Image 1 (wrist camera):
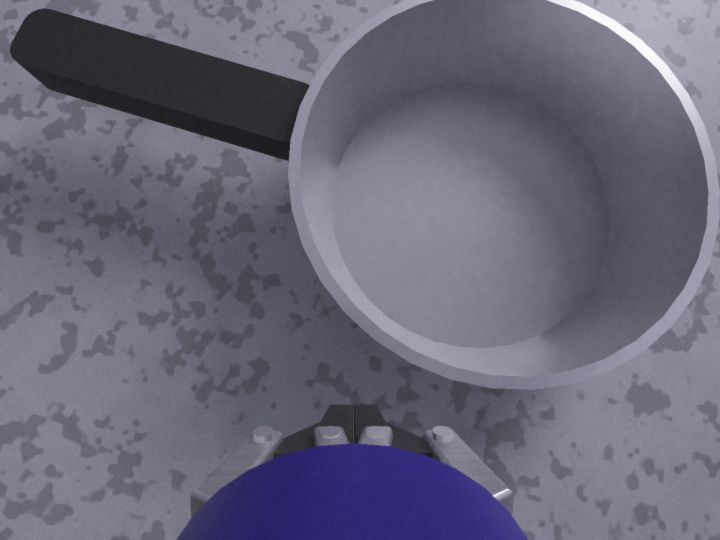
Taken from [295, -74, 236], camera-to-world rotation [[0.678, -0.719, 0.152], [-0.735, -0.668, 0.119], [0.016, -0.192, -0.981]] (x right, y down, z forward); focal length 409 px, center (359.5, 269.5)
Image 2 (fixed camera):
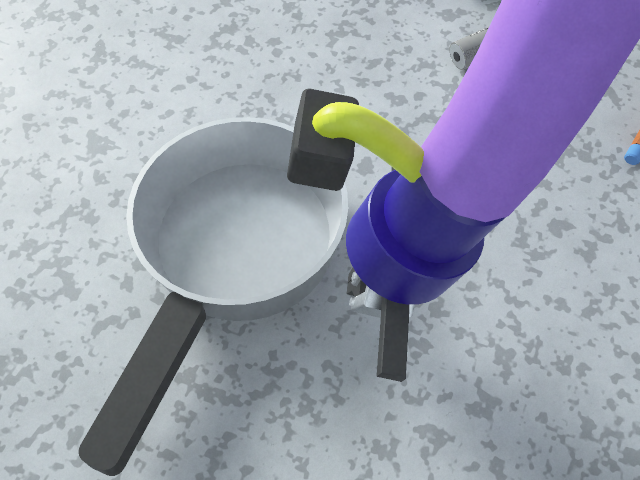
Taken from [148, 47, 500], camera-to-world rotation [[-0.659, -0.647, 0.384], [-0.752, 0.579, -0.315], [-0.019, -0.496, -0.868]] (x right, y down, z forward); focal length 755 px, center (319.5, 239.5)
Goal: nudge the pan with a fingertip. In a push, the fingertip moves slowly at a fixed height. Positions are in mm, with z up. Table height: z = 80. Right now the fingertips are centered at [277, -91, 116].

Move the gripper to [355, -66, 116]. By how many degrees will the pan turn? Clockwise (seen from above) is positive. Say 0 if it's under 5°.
0

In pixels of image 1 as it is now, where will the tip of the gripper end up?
[463, 191]
